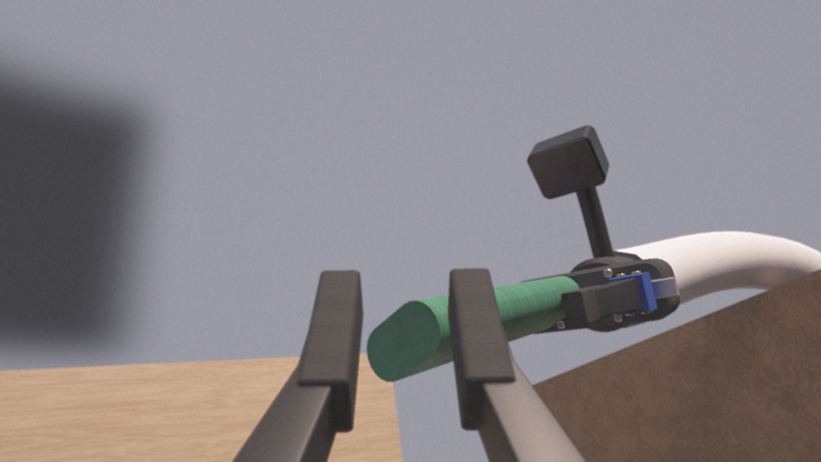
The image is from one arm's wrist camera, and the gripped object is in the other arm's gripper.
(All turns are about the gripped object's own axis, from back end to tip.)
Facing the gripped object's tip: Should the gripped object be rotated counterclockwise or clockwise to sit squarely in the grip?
clockwise
